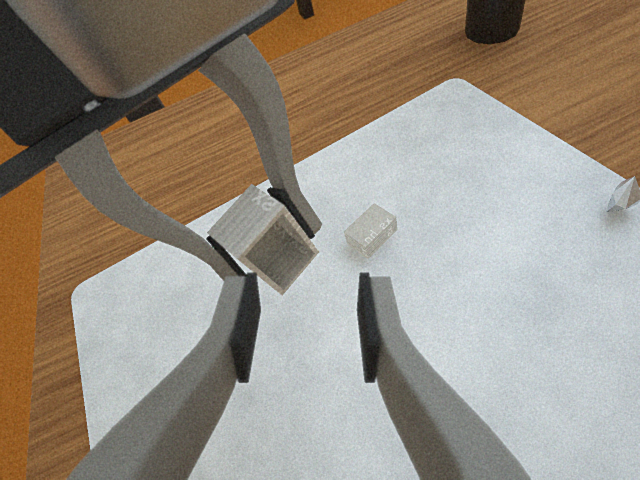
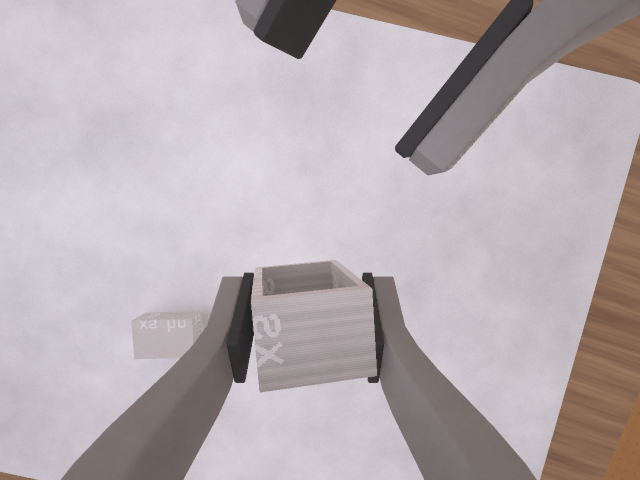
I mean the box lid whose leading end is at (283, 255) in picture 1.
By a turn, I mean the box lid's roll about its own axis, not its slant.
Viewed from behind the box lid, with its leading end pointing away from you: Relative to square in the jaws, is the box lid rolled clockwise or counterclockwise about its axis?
Clockwise

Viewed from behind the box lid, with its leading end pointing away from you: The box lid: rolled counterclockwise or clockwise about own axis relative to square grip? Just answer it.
Clockwise

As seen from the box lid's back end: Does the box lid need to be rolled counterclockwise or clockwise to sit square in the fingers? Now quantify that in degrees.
9° counterclockwise
